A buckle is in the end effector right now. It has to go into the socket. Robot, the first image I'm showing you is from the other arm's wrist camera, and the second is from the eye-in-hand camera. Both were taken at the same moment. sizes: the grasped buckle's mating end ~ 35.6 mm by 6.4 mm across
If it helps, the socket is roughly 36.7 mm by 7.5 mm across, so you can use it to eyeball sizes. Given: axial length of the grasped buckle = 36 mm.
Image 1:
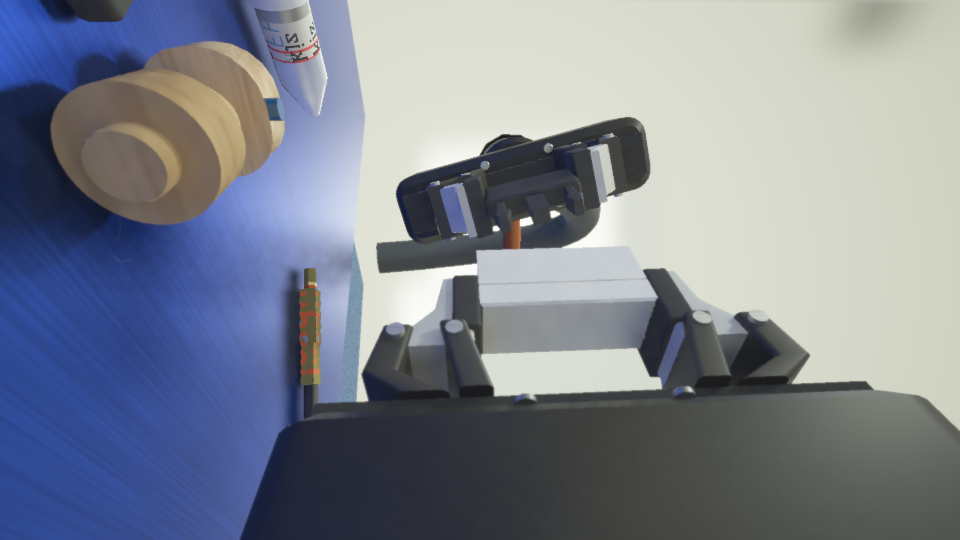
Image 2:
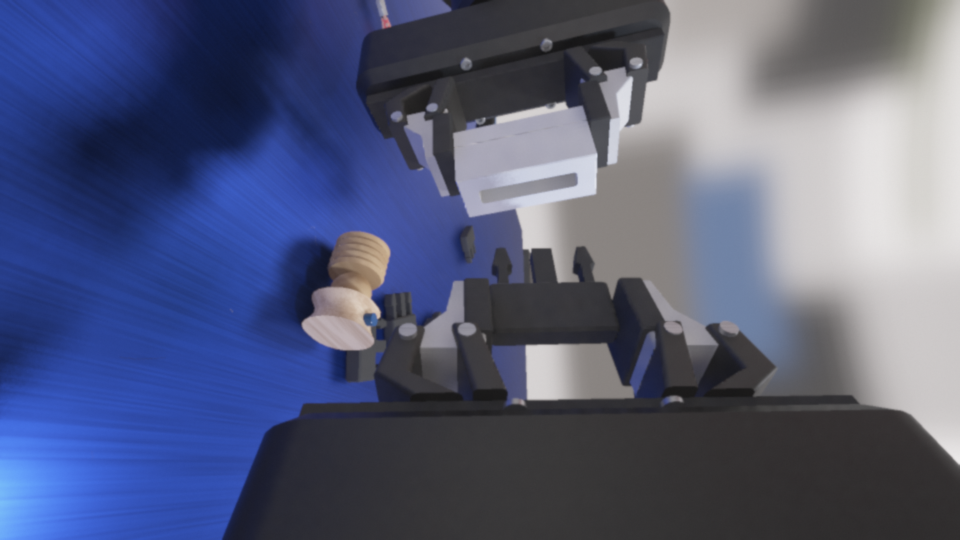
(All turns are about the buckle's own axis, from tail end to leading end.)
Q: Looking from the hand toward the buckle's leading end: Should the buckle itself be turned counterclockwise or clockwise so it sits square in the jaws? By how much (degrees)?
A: Clockwise, 1.5°
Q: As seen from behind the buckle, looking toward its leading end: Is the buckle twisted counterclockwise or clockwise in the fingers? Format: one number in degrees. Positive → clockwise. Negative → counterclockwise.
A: -1.5
